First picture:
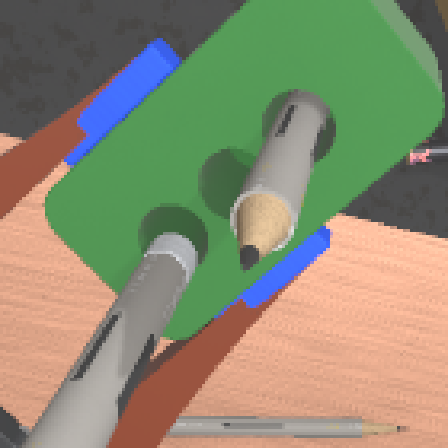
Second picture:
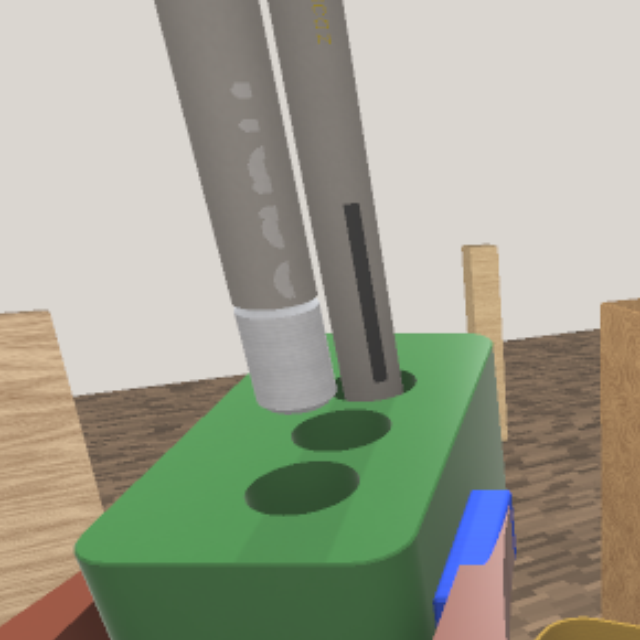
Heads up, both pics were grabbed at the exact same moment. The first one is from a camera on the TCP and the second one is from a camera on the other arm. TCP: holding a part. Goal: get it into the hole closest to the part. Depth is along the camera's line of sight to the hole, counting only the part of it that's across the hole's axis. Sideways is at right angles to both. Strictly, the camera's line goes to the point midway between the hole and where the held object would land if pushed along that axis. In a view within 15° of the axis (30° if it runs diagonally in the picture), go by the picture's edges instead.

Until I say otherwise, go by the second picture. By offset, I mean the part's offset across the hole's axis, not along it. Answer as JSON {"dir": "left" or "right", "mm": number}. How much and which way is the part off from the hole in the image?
{"dir": "right", "mm": 1.8}
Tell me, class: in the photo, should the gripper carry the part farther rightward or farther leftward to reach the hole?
It should carry it farther leftward.
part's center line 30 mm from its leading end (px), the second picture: (239, 141)
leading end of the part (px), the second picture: (298, 401)
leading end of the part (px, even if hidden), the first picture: (173, 255)
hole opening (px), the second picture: (303, 486)
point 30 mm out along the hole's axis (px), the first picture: (145, 286)
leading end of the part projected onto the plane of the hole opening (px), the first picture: (183, 239)
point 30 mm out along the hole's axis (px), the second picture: (247, 253)
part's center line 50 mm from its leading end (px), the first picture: (120, 349)
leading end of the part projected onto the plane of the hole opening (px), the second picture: (316, 480)
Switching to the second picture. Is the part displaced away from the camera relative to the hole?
Yes
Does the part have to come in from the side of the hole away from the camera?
Yes
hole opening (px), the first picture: (173, 239)
